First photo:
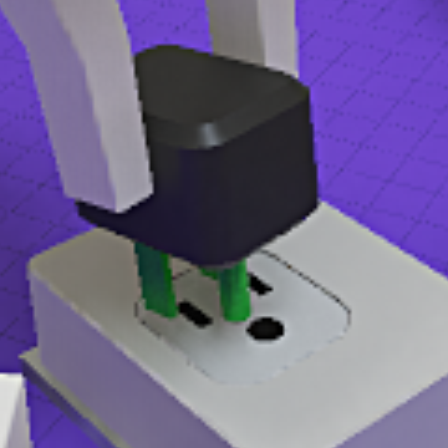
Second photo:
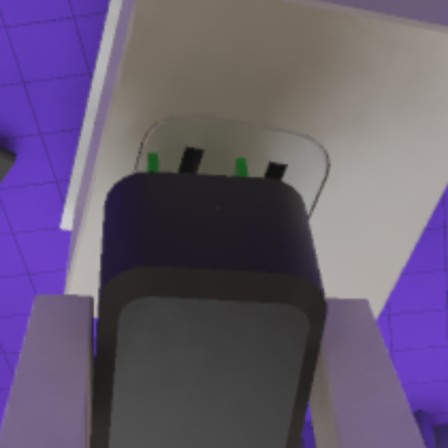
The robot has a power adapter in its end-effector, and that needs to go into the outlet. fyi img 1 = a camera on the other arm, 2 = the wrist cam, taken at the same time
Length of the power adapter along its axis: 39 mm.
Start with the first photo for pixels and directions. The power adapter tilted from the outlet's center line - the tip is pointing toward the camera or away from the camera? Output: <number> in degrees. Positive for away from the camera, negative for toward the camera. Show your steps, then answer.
If it were straight, the power adapter would be seen about 51° from end-on
It's seen about 58° from end-on
Its back end leans 58 - 51 = 7° away from the camera, so its tip points toward the camera
Answer: -7

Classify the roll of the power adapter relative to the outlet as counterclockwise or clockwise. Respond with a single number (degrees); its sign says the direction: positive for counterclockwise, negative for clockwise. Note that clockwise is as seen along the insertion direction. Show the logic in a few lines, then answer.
Across its tip, its midline runs from (180, 325) to (241, 285)
Matched to the outlet, that would run from (176, 323) to (245, 287)
So it's rolled about 8° counterclockwise
Answer: 8

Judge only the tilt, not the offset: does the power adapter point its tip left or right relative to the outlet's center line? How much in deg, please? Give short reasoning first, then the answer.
Tip at (211, 305)
30 mm back along its center line: (187, 138)
If it were straight, that would be at (203, 148)
The difference has a component of 15.2 px left
At about 6.63 px/mm, that's 15.2 / 6.63 = 2.3 mm
Its back end leans asin(2.3 / 30) = 4° that way, so its tip points right
Answer: 4° right

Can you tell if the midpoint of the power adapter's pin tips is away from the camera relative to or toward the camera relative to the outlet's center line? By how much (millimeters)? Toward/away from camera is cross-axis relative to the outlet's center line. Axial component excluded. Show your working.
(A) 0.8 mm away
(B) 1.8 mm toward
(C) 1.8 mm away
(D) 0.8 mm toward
The first photo: tip at (211, 305), outlet at (242, 312)
The second photo: tip at (191, 200), outlet at (222, 198)
Let g be the gap along the axis, d the offset away from the first photo's camera, and s the offset to the right in the first photo
s ≈ -5.1 mm
In the first photo it looks 1.4 mm out along the axis: 0.78 g + 0.63 d + 0.01 s = 1.4
In the second photo it looks 0.1 mm out along the axis: 0.69 g - 0.44 d + 0.58 s = 0.1
Solving: g = 3.3 mm, d = -1.8 mm
Answer: B

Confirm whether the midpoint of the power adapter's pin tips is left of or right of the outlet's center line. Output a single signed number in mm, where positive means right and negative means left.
-5.1
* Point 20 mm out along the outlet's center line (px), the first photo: (239, 212)
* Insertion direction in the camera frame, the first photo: [0.01, 0.85, 0.53]
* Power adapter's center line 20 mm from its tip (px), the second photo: (197, 288)
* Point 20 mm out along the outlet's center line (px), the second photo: (225, 298)
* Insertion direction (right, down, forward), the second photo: [0.03, -0.62, 0.78]
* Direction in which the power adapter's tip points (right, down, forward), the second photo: [-0.01, -0.51, 0.86]
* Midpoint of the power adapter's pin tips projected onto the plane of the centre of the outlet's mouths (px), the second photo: (191, 185)
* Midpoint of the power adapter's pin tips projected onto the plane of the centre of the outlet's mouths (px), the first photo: (212, 321)

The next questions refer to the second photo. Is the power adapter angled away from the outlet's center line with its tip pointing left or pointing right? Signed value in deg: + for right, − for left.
-2

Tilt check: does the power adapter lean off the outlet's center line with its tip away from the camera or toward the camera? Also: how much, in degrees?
8° away

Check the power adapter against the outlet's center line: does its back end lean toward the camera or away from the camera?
Toward
